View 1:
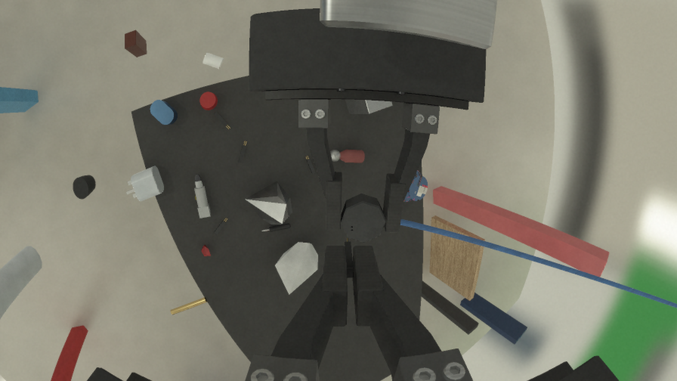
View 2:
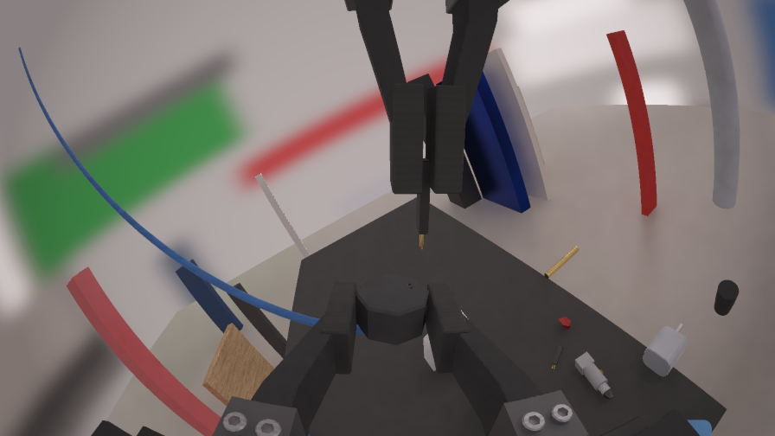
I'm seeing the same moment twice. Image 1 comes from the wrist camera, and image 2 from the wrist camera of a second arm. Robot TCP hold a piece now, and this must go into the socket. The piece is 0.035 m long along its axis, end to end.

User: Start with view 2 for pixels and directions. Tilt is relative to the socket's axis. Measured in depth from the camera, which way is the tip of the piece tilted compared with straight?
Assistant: Away from the camera

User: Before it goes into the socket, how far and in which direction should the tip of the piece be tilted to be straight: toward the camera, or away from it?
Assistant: 3.4° toward the camera

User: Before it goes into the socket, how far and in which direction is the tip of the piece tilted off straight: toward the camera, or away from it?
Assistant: 3.4° away from the camera

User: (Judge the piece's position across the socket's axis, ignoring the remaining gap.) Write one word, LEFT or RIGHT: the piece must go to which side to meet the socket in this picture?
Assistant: LEFT
